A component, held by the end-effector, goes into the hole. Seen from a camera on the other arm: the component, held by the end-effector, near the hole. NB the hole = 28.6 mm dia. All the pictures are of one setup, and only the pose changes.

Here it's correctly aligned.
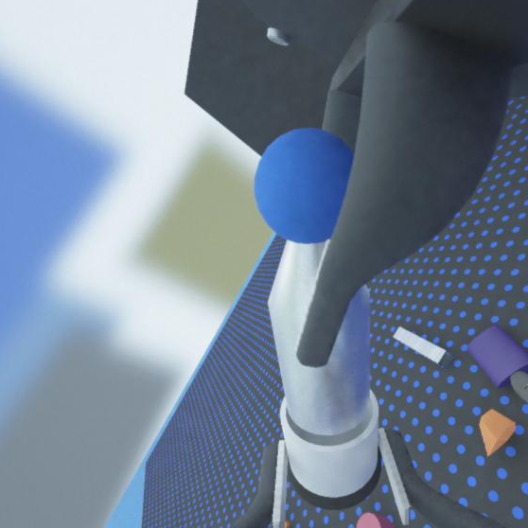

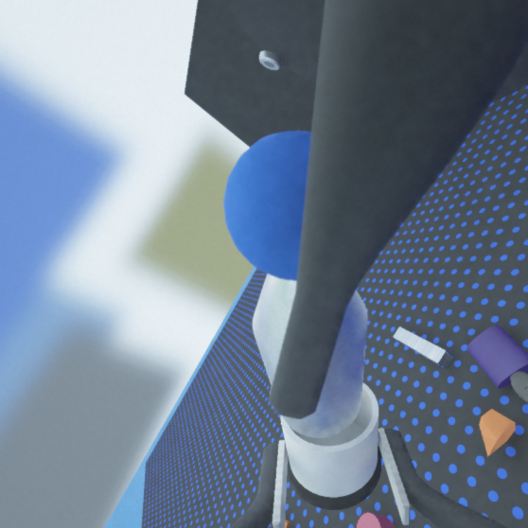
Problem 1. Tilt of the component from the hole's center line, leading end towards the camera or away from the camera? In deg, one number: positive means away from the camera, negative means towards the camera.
16

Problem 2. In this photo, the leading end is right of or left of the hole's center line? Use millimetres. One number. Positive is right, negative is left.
-3

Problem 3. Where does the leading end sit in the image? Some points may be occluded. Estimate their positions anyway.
(319, 396)

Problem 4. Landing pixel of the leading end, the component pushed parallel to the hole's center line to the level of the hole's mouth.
(320, 407)

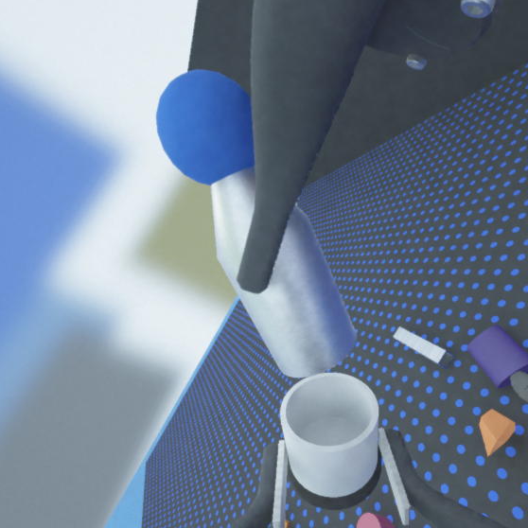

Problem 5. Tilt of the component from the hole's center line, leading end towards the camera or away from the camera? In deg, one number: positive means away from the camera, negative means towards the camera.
-6

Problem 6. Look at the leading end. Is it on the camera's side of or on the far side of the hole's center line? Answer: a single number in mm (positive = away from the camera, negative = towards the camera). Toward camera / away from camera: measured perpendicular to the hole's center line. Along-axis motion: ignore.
6

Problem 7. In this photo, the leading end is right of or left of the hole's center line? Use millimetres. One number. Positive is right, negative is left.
-2

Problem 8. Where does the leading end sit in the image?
(317, 348)

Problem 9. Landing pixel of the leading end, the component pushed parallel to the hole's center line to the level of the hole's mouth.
(321, 392)

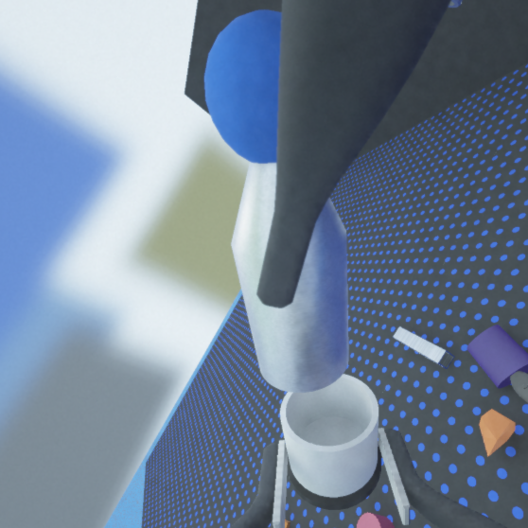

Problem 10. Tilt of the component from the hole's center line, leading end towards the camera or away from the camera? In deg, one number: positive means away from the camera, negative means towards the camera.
3

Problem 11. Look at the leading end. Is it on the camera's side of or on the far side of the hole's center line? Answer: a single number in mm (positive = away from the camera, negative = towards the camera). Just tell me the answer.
1

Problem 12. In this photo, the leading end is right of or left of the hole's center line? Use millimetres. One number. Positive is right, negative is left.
-6

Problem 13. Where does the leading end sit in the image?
(304, 358)

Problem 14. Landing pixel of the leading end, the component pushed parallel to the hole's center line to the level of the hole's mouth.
(310, 406)

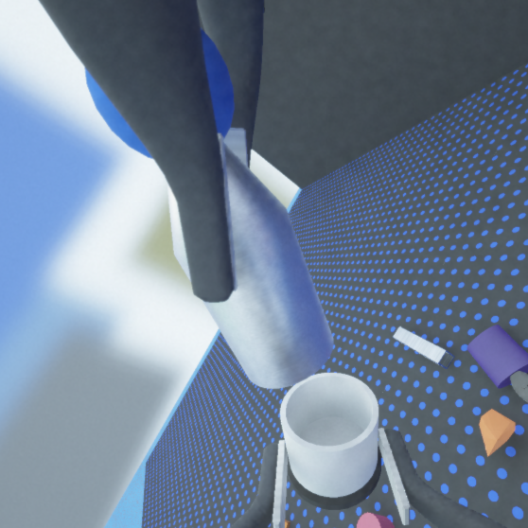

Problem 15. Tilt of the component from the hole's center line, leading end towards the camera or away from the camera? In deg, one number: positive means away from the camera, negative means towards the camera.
1

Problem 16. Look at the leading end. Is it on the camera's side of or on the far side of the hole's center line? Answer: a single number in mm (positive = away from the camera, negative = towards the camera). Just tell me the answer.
0

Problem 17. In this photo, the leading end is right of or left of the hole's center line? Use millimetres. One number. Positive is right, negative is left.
-10

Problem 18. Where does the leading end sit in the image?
(289, 352)

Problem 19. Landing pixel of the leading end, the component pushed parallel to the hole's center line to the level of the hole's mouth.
(299, 411)

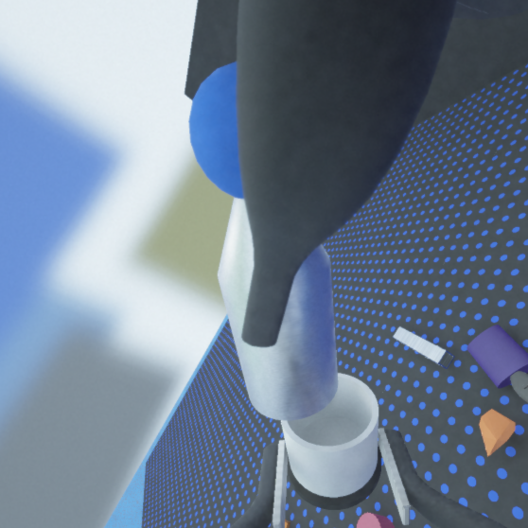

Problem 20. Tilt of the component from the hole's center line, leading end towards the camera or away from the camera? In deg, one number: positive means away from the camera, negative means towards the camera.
0

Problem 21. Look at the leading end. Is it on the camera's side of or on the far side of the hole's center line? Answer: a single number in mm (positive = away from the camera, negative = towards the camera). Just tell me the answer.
-2

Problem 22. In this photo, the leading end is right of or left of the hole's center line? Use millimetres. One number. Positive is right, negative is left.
-10

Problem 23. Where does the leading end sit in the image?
(293, 384)

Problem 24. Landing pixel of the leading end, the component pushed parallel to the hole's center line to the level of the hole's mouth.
(298, 416)

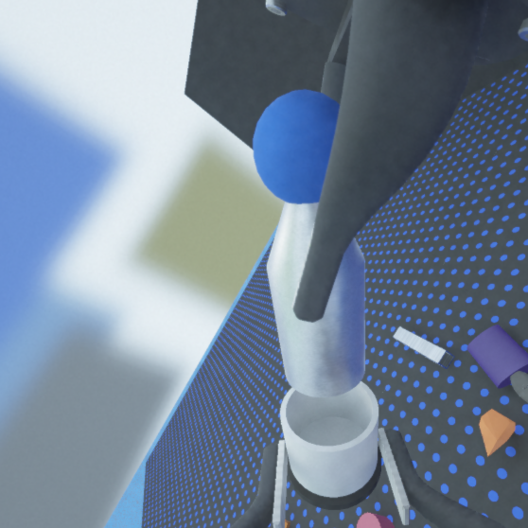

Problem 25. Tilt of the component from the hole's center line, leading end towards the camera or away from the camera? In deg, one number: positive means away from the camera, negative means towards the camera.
0

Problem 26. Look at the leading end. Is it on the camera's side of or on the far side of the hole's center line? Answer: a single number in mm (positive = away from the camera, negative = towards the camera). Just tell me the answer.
8

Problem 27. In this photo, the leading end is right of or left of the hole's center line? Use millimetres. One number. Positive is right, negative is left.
0

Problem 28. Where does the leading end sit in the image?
(325, 368)

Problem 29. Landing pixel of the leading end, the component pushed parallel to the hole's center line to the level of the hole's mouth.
(327, 389)

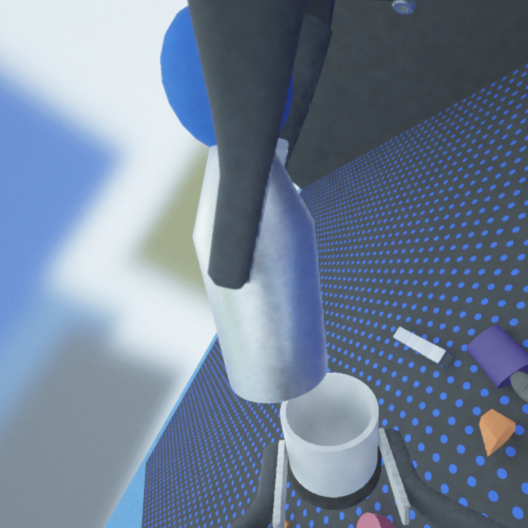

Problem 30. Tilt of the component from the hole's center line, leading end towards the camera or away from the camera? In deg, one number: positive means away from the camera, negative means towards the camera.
-6

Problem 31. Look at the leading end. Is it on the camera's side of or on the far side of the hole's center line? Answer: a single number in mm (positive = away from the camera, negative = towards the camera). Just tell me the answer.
-6

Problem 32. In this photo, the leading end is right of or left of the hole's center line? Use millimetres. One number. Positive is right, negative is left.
-13

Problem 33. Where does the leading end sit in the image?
(279, 370)

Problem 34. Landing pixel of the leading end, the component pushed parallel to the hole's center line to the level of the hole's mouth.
(290, 427)
